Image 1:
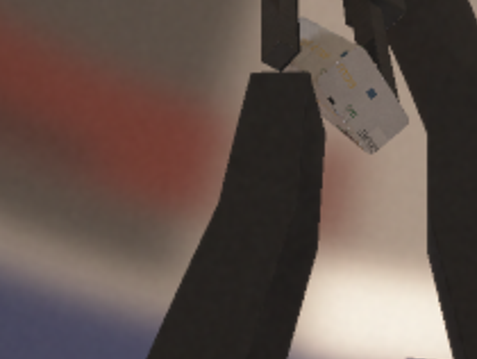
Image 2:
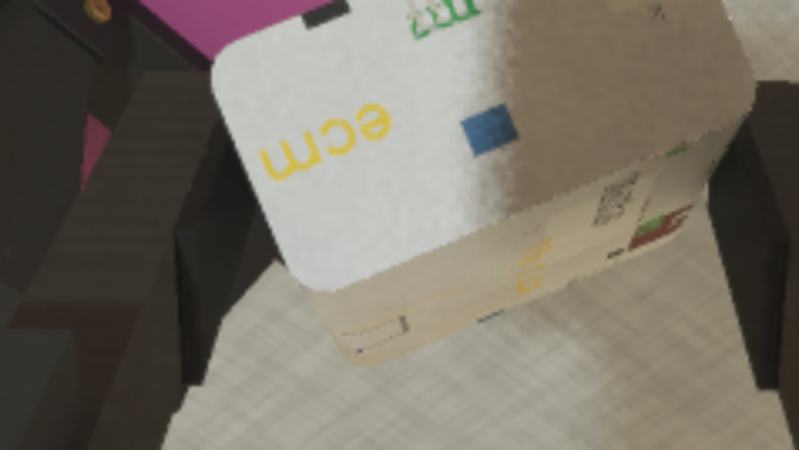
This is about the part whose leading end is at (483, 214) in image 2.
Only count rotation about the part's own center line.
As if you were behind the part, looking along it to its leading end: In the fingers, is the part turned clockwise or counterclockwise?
Counterclockwise
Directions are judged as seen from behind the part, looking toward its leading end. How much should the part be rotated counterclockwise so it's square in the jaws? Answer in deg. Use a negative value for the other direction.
-24
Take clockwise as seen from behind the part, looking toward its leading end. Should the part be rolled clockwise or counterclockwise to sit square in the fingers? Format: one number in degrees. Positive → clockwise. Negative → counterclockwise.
24
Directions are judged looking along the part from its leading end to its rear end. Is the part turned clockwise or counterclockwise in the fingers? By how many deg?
Clockwise, 24 deg
